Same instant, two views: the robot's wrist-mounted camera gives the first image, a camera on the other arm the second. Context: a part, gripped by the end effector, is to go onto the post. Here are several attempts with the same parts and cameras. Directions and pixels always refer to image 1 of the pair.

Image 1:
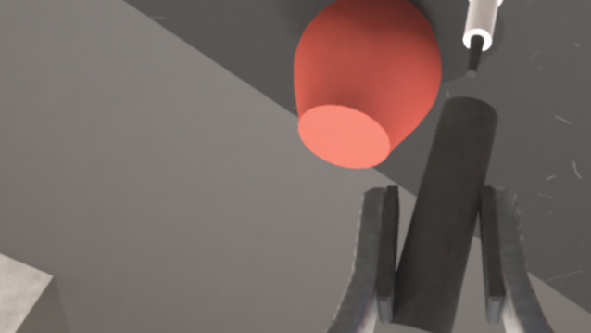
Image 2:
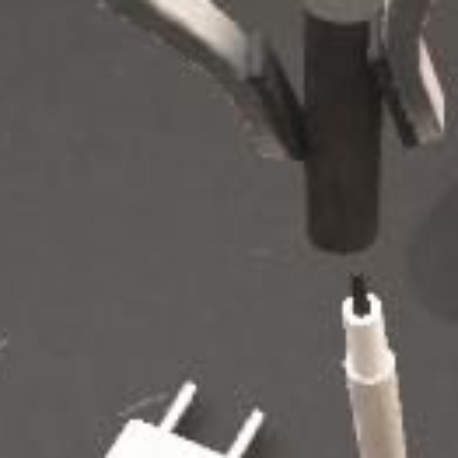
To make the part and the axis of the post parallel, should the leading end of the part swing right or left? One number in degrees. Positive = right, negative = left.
-4
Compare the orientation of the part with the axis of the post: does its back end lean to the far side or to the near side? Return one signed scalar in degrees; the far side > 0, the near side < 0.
+13
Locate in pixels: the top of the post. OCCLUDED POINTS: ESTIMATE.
(471, 73)
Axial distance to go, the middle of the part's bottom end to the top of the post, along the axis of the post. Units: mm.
11.1 mm

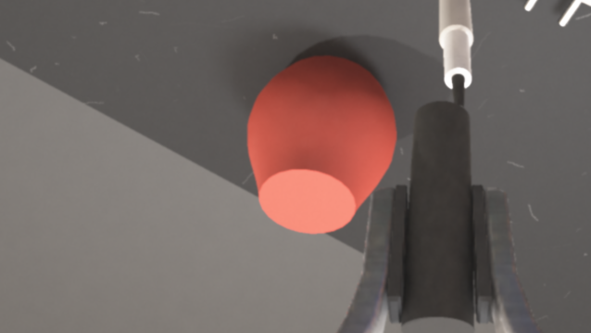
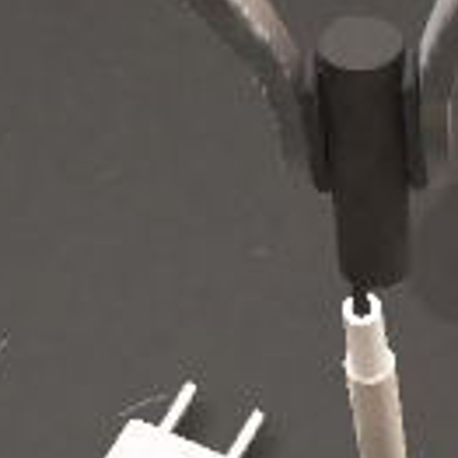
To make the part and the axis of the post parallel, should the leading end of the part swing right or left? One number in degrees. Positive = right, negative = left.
-2
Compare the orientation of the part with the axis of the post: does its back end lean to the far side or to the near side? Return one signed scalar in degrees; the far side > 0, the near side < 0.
+10
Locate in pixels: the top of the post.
(459, 109)
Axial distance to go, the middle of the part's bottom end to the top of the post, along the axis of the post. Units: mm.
9.4 mm

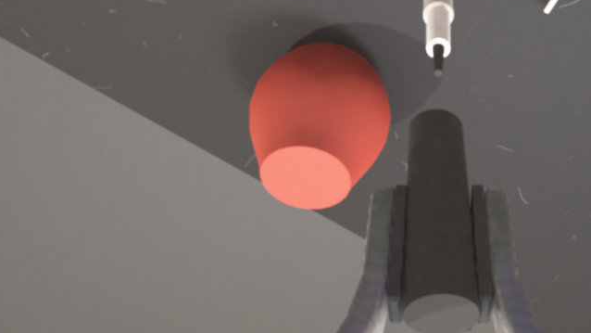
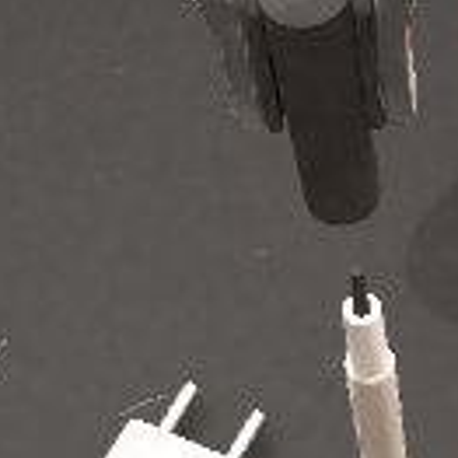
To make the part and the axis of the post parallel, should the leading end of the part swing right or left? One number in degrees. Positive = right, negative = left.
+1
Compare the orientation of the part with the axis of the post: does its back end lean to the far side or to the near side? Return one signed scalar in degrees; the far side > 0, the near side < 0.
-1
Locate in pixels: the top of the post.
(438, 73)
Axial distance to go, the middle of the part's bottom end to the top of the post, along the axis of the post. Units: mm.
26.6 mm

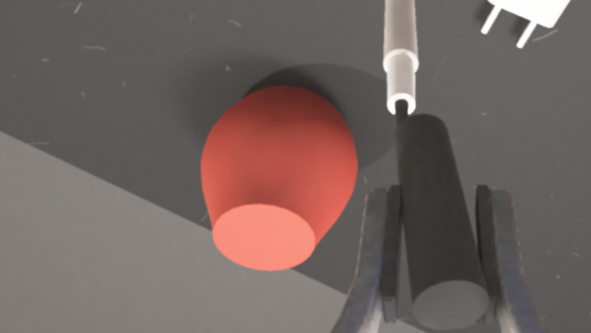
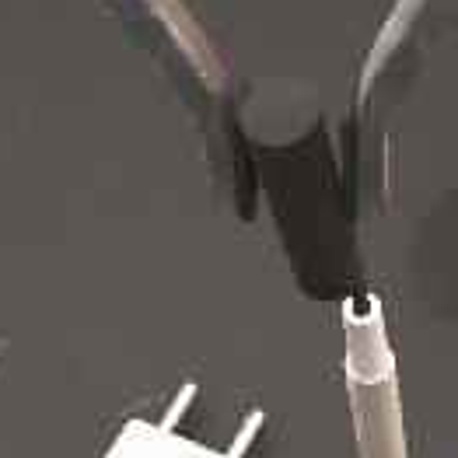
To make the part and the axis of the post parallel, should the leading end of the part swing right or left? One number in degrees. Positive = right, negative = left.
+4
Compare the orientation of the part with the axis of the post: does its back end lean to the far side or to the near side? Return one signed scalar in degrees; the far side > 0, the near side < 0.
-3
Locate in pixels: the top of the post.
(401, 135)
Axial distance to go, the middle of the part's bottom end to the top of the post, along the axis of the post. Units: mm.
1.5 mm
